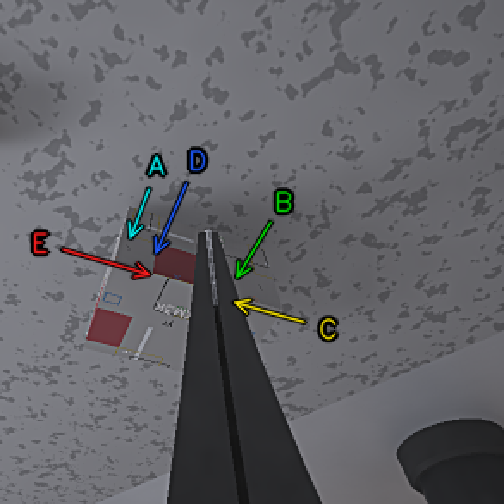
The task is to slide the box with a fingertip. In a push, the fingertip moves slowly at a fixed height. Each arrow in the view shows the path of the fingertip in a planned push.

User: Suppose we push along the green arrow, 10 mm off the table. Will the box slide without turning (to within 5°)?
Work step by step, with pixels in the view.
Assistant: The push goes from (270, 222) to (237, 276).
In the view, it goes mostly down.
The center of mass is at (179, 295). Projected to the push's height, it's at (179, 279).
The push's line passes right of the center of mass.
Pushing down, right of the center of mass, turns it clockwise.
Answer: No.
